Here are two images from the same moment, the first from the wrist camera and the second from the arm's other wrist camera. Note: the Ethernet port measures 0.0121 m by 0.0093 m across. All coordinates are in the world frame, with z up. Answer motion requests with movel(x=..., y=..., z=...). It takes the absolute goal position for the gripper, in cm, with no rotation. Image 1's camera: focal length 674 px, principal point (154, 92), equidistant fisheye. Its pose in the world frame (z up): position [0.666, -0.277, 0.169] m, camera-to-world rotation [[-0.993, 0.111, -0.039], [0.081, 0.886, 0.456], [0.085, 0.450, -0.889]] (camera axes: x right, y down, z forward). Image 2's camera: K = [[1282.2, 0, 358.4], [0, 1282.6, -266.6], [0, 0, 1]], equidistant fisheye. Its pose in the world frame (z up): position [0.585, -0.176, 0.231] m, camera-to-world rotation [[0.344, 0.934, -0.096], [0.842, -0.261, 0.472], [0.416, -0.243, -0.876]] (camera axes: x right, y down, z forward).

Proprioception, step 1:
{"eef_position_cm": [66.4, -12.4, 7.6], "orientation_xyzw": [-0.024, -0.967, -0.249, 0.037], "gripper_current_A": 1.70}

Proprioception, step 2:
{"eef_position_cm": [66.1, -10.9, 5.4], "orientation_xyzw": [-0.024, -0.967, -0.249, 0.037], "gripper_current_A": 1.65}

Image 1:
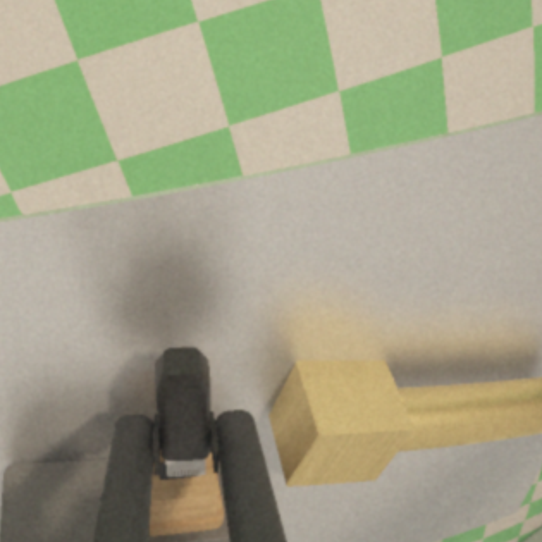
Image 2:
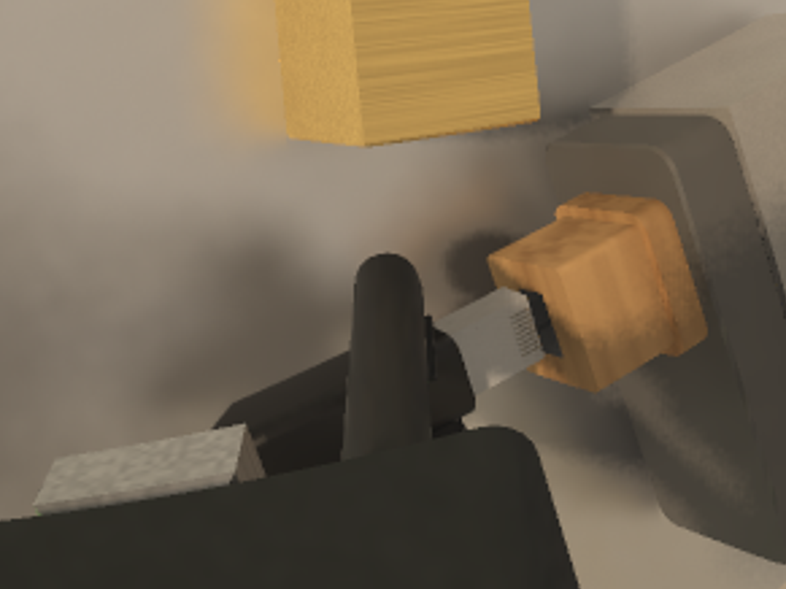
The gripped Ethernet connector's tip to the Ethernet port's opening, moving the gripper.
movel(x=66.4, y=-10.6, z=5.2)

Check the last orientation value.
[-0.024, -0.967, -0.249, 0.037]
